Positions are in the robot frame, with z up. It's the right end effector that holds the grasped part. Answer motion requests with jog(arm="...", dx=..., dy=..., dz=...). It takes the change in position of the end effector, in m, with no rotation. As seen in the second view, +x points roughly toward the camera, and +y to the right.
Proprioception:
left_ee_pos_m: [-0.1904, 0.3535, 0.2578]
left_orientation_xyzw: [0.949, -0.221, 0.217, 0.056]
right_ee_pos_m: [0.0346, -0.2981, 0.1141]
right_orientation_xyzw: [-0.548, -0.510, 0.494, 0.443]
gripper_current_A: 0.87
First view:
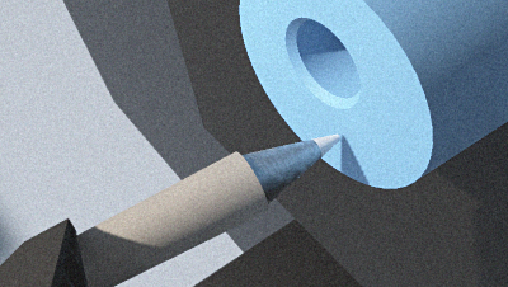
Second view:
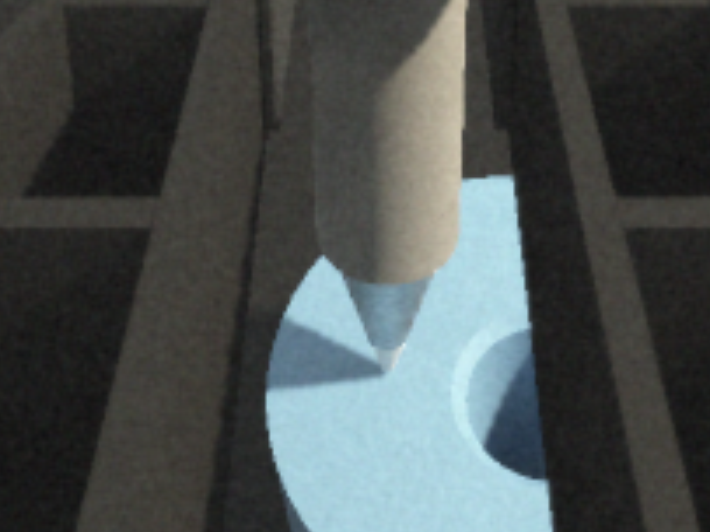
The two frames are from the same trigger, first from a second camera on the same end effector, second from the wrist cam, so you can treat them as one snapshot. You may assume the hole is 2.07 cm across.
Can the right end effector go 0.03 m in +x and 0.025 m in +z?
jog(arm="right", dx=0.0300, dy=0.0000, dz=0.0250)
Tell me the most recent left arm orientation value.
[0.949, -0.221, 0.217, 0.056]
